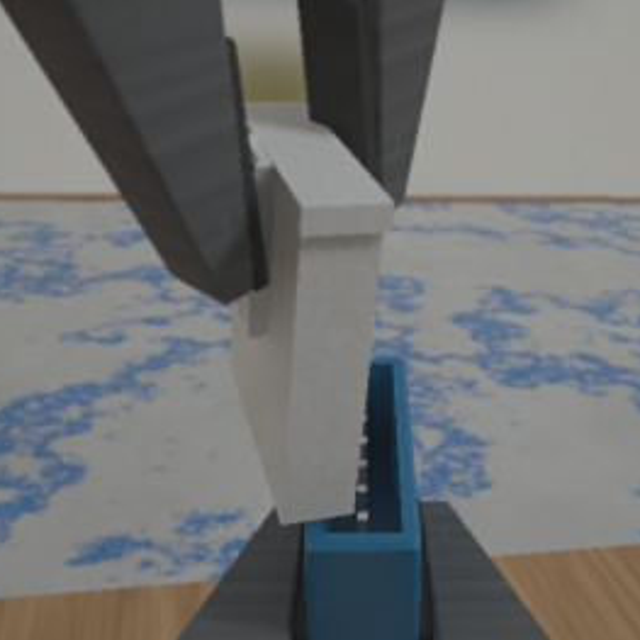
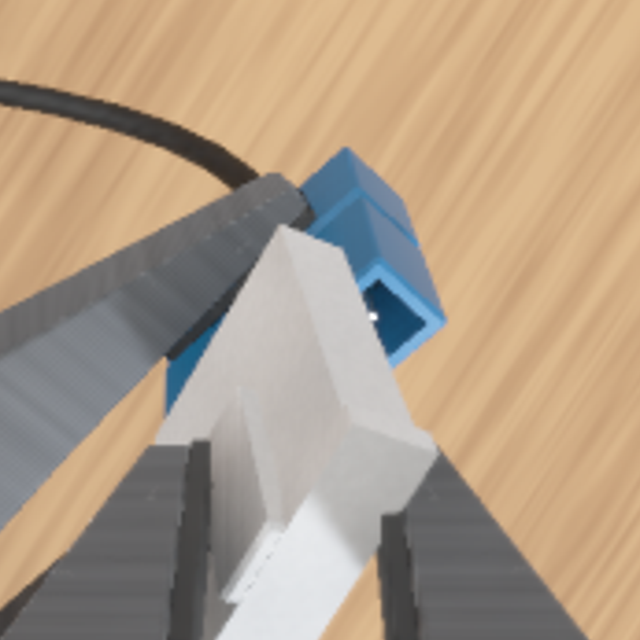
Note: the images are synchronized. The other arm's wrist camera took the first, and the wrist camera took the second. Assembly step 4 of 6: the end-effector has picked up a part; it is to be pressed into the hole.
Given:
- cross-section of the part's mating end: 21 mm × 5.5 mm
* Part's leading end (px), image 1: [284, 435]
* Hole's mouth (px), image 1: [362, 437]
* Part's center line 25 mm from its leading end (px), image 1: [303, 153]
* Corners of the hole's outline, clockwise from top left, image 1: [330, 364], [392, 363], [402, 532], [321, 533]
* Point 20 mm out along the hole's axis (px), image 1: [361, 224]
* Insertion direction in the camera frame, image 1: [0.00, 0.91, 0.42]
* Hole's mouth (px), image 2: [304, 386]
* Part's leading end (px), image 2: [246, 342]
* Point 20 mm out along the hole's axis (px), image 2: [331, 559]
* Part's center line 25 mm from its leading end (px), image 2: [302, 574]
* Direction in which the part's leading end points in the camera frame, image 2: [-0.18, -0.35, 0.92]
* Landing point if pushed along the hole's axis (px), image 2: [246, 339]
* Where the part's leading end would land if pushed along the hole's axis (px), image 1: [284, 439]

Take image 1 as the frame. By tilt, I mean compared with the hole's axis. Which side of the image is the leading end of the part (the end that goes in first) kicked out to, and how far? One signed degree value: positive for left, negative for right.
5°

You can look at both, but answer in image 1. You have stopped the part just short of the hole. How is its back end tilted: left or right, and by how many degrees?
Right, 5°

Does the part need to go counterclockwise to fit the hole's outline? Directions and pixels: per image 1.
No

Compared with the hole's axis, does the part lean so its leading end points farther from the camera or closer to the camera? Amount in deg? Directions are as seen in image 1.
Closer, 2°

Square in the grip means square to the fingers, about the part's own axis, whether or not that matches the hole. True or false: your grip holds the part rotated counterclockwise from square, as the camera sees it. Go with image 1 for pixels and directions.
False

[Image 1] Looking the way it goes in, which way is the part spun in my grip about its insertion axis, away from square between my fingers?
Clockwise
